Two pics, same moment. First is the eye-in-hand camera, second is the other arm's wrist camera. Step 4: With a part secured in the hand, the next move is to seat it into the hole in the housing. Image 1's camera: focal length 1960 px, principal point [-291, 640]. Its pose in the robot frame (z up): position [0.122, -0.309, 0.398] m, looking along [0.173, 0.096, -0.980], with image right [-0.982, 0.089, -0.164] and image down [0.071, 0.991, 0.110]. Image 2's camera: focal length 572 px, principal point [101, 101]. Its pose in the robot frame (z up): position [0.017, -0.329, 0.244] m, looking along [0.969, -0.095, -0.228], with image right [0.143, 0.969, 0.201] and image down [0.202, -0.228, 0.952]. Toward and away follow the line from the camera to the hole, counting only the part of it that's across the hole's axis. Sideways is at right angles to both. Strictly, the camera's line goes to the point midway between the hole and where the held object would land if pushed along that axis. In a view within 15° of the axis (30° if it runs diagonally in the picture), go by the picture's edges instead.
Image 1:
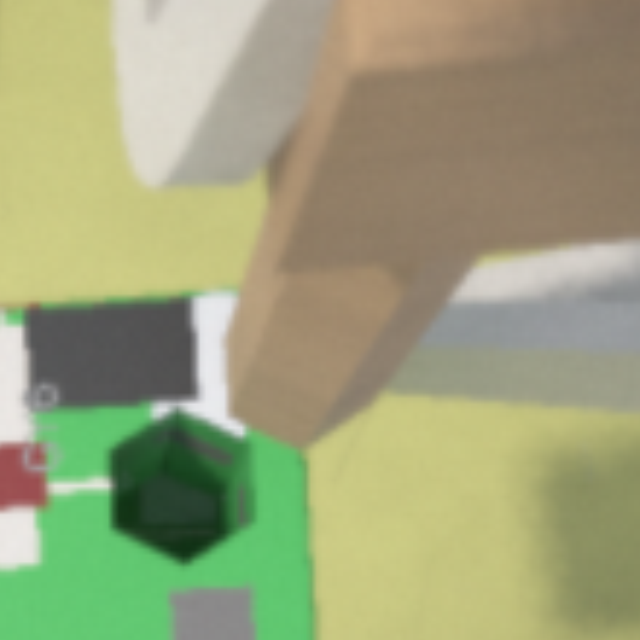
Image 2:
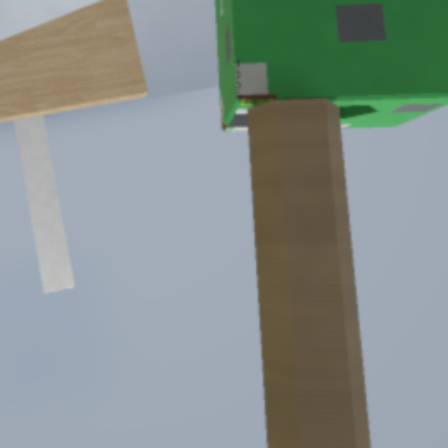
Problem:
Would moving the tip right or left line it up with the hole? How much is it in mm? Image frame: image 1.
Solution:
left, 9.2 mm

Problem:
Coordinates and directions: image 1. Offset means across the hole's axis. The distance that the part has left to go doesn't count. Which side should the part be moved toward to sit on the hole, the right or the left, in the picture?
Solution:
left

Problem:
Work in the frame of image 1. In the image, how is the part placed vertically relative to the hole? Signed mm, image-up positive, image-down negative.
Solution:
+8.8 mm

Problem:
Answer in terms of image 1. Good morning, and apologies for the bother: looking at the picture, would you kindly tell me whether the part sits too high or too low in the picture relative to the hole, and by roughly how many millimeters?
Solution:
Too high, by 8.8 mm
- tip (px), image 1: [295, 373]
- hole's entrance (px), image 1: [181, 485]
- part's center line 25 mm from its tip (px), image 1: [337, 293]
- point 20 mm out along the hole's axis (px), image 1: [197, 440]
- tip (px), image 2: [292, 107]
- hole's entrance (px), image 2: [334, 112]
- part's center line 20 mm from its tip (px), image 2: [303, 250]
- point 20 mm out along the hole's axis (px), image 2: [346, 242]
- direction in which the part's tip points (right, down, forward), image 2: [-0.01, -0.98, 0.21]
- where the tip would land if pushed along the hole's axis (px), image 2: [291, 102]
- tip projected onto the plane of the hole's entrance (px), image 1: [294, 375]
